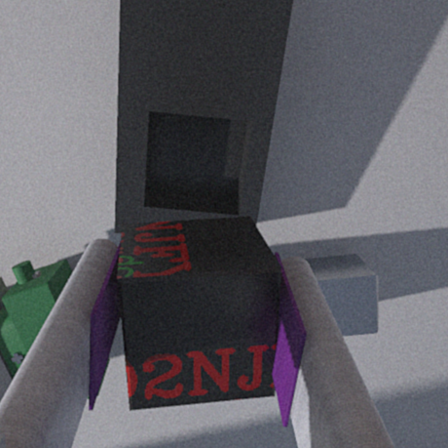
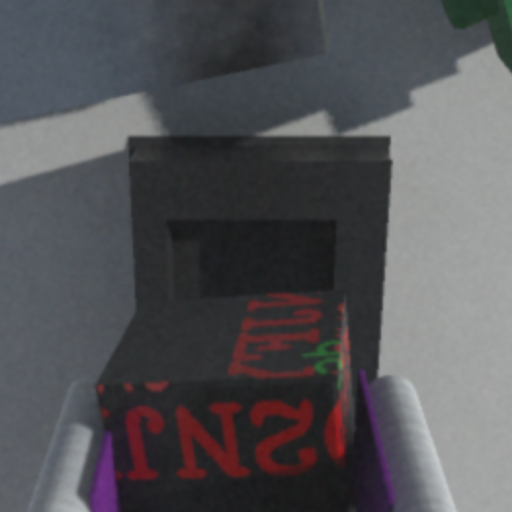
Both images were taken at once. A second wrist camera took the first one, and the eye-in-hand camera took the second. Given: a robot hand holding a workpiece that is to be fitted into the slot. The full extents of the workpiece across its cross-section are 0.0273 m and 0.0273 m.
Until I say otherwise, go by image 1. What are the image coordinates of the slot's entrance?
[196, 165]
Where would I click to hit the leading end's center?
[188, 275]
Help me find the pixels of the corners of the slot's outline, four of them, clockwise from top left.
[148, 111], [252, 121], [239, 215], [143, 206]
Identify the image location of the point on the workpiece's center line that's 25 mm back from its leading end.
[202, 342]
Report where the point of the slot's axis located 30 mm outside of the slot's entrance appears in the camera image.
[193, 201]
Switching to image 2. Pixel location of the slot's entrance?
[250, 302]
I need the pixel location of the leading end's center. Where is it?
[252, 385]
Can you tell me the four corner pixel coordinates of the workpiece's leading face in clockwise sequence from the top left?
[147, 304], [340, 292], [352, 461], [175, 466]
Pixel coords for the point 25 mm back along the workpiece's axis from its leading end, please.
[228, 485]
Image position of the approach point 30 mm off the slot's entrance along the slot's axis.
[251, 358]
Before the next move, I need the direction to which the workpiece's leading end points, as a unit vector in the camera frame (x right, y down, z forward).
[0.14, -0.49, 0.86]
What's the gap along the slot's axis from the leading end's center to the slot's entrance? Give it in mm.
57 mm
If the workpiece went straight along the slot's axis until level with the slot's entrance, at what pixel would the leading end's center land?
[250, 269]
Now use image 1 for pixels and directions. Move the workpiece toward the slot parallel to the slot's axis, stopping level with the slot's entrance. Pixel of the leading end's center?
[194, 184]
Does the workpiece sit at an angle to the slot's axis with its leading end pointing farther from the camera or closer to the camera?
Farther
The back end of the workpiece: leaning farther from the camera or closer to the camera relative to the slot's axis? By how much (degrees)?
Closer, 4 degrees
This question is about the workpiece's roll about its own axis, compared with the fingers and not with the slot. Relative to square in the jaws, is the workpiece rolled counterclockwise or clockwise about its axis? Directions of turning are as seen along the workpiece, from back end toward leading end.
Counterclockwise
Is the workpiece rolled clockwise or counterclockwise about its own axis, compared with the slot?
Counterclockwise
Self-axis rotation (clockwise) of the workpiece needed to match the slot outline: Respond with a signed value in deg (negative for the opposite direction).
6
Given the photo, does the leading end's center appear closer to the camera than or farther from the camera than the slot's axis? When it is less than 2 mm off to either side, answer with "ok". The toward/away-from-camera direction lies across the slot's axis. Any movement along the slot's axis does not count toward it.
Farther
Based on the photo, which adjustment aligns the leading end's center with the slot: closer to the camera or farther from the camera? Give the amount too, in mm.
Closer, 7 mm
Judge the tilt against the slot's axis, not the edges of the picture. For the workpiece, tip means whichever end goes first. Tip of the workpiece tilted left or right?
Left
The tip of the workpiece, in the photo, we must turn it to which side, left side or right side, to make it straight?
right
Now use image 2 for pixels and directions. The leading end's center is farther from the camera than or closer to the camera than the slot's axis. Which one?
Closer
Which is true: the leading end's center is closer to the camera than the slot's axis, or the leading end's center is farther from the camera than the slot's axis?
Closer
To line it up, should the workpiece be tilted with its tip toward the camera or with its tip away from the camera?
Tilt it 5° with its tip away from the camera.
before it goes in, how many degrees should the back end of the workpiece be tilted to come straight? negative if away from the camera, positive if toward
+5°
